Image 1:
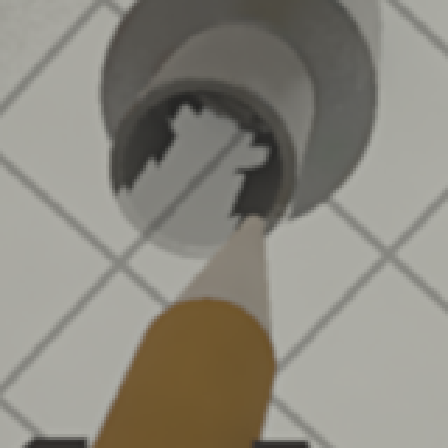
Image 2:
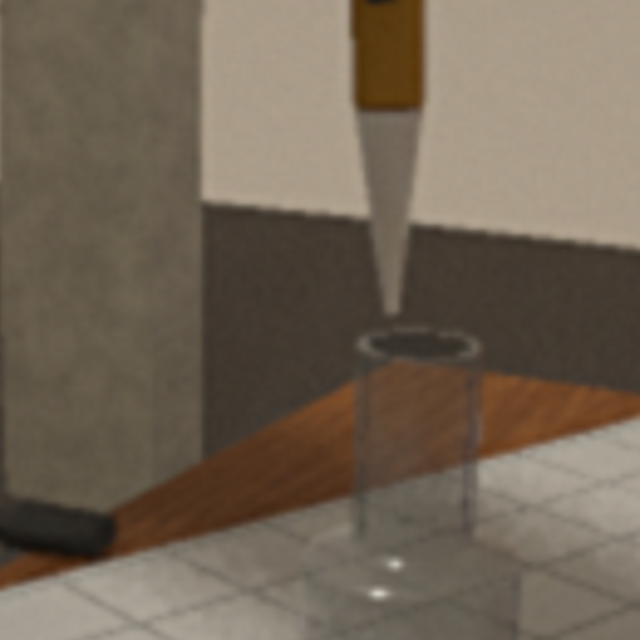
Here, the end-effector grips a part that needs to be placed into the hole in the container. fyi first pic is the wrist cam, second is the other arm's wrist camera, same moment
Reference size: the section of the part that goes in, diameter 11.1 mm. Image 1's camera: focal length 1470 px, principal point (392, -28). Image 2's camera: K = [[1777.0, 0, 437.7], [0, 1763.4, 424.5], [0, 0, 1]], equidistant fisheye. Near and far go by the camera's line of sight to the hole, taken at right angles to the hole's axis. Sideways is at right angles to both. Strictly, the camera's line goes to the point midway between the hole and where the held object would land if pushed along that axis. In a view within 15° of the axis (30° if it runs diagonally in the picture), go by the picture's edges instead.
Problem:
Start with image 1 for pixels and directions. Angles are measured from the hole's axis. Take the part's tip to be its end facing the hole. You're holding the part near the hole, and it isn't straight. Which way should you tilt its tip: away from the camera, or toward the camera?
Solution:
away
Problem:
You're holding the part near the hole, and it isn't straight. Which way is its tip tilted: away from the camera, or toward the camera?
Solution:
toward
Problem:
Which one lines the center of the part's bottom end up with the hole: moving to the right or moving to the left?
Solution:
left
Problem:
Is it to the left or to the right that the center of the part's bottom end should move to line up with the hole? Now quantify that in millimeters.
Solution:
7.5 mm left
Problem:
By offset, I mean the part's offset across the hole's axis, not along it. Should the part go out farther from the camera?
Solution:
No
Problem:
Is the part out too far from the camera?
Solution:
Yes
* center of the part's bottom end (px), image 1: (254, 225)
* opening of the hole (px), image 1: (202, 168)
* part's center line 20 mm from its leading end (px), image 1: (229, 297)
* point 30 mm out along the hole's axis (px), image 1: (160, 254)
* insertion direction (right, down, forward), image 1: [0.00, -0.13, 0.99]
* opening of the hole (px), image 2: (419, 344)
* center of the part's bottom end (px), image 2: (391, 312)
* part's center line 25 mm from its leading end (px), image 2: (389, 161)
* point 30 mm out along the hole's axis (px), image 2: (425, 168)
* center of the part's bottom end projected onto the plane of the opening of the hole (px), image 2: (389, 352)
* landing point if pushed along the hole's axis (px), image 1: (259, 207)
